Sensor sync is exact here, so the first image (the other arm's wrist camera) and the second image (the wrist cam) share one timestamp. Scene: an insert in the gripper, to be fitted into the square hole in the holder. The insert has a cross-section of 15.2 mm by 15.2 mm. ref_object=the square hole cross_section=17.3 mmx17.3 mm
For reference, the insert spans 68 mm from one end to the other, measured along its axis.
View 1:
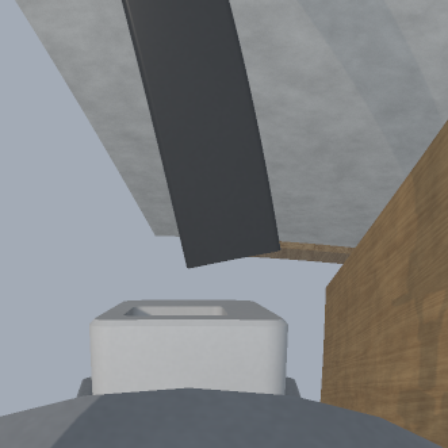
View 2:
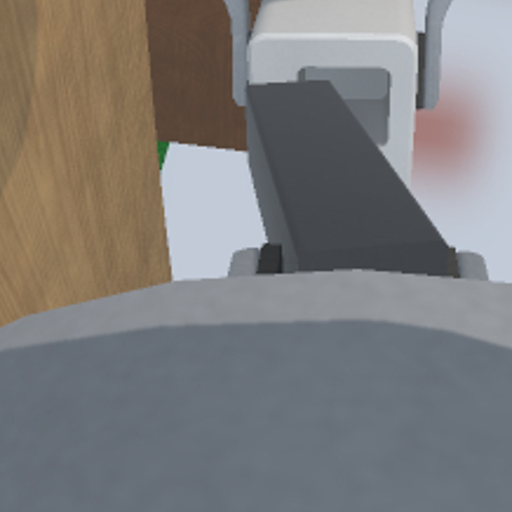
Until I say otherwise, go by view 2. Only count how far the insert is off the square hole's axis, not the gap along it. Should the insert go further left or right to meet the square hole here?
right

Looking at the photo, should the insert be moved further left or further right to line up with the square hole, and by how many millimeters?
Further right, 9.4 mm

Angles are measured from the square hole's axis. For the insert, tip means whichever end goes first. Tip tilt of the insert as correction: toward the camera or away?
As correction, the tip should be tilted 15° toward the camera.

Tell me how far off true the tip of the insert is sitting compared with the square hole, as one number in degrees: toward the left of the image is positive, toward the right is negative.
11°

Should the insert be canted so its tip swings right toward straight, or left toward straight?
Right

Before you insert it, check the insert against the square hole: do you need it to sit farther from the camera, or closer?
Farther
